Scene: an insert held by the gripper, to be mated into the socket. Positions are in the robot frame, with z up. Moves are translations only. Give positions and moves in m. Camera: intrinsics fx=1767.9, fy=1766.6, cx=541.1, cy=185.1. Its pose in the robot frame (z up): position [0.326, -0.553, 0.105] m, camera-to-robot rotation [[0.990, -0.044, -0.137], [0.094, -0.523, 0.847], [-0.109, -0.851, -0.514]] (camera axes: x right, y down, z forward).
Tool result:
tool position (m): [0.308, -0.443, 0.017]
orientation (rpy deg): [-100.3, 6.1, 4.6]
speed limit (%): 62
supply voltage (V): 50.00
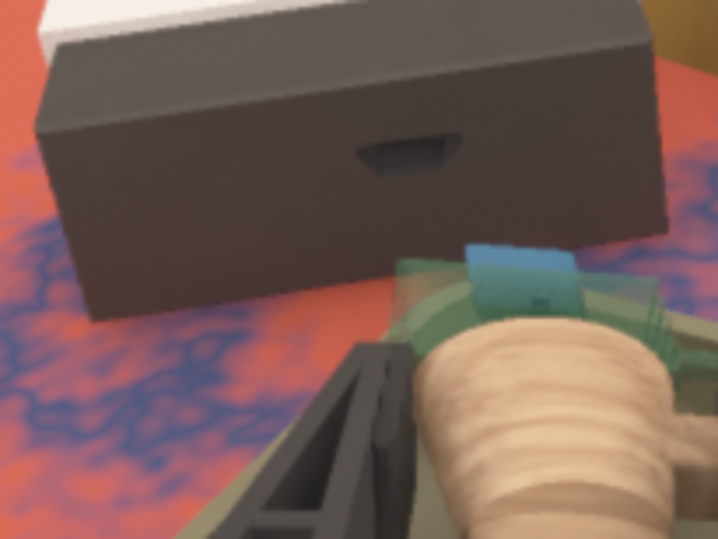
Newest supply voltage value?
50.00 V
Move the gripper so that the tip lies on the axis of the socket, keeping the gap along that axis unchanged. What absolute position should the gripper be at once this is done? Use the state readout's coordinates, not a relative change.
[0.300, -0.445, 0.015]
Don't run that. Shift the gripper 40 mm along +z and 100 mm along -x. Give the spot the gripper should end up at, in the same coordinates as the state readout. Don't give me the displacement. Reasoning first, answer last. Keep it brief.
Now at [0.308, -0.443, 0.017]
Move by [-0.100, 0.000, 0.040]
x: 0.308 - 0.100 = 0.208
y: -0.443 + 0.000 = -0.443
z: 0.017 + 0.040 = 0.057
Answer: [0.208, -0.443, 0.057]
